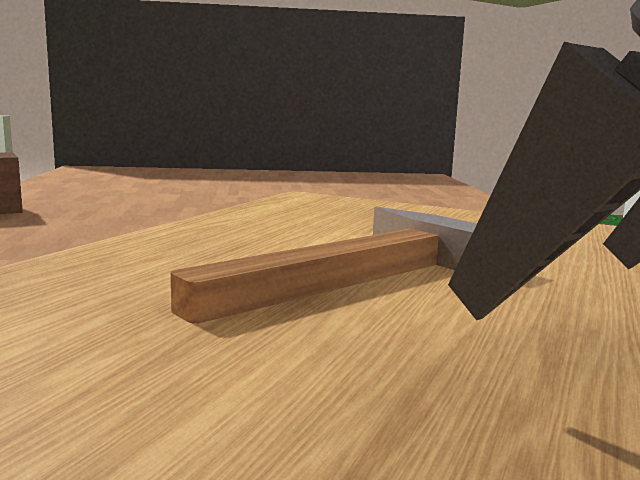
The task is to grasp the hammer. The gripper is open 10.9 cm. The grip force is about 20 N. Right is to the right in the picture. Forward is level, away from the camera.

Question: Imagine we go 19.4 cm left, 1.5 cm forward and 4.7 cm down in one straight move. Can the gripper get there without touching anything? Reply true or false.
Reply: false
